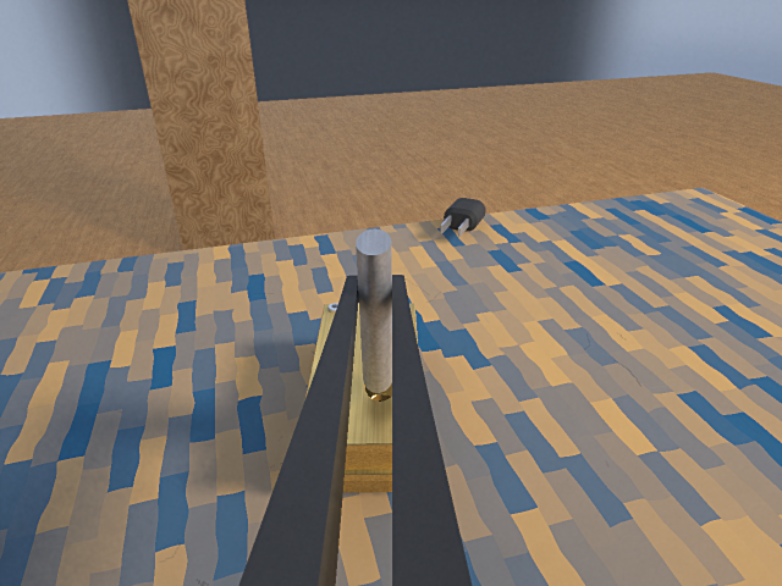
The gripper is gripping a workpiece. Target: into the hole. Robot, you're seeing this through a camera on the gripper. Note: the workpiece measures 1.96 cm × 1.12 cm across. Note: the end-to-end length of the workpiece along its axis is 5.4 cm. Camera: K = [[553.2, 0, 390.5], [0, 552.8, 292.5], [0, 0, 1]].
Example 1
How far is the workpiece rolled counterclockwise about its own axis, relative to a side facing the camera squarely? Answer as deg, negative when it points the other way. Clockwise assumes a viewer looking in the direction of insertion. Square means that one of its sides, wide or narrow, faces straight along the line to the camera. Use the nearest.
-2

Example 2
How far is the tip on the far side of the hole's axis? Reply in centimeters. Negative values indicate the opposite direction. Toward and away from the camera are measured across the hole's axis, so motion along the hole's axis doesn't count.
-0.46

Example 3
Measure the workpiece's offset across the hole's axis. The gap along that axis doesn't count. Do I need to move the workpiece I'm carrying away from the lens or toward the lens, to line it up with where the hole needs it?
I need to move it away from the lens.

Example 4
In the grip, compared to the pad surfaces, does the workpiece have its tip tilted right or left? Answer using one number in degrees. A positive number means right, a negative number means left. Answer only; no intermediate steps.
0

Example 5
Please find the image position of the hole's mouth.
(380,382)

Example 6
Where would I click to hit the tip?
(378,375)

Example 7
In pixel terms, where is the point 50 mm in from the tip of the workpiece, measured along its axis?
(373,251)

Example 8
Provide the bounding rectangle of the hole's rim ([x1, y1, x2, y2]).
[364, 366, 396, 400]

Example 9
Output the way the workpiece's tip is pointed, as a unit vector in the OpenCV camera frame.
[0.02, 0.86, 0.50]

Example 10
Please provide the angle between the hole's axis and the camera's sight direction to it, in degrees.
51 degrees

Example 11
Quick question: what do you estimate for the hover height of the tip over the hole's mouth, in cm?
0.74 cm

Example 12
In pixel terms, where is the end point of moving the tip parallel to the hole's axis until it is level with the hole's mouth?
(378,390)

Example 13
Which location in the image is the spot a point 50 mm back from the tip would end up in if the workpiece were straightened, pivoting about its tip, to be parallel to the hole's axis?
(374,251)
